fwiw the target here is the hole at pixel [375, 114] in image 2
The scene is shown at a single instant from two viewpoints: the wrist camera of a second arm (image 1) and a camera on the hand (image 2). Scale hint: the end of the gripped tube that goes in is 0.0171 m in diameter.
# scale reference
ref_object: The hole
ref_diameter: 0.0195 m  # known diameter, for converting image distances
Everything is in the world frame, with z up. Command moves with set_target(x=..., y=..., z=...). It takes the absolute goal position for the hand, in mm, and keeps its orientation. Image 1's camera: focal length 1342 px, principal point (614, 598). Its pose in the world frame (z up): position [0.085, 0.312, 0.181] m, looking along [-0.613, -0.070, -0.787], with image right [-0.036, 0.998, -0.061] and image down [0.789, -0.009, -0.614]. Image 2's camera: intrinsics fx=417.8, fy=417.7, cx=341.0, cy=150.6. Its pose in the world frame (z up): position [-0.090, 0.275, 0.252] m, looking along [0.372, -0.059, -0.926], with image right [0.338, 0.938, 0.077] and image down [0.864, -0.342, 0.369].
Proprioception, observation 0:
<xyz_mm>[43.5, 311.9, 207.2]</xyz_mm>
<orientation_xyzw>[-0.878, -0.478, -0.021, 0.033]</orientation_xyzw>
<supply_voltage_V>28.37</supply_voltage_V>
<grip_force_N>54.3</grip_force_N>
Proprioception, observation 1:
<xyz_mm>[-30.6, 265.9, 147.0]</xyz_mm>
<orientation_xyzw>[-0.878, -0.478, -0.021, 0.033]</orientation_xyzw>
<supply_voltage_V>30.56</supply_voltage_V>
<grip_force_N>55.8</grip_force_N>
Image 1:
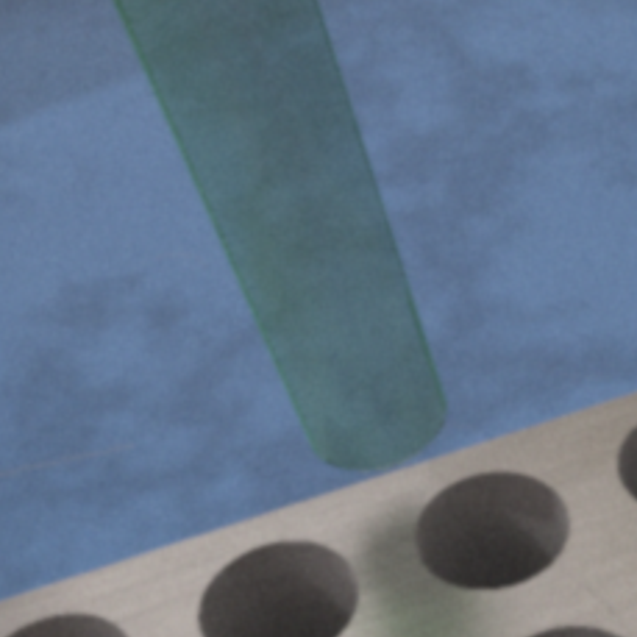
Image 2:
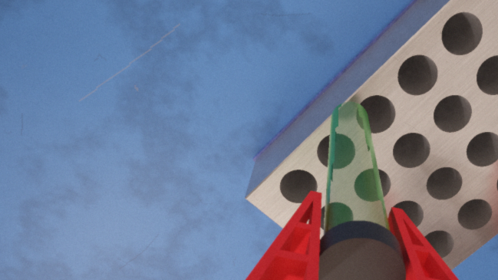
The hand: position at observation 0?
[43.5, 311.9, 207.2]

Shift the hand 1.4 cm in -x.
set_target(x=-44.6, y=265.9, z=147.0)

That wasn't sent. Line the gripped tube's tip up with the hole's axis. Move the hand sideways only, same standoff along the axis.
set_target(x=-24.1, y=278.6, z=147.0)
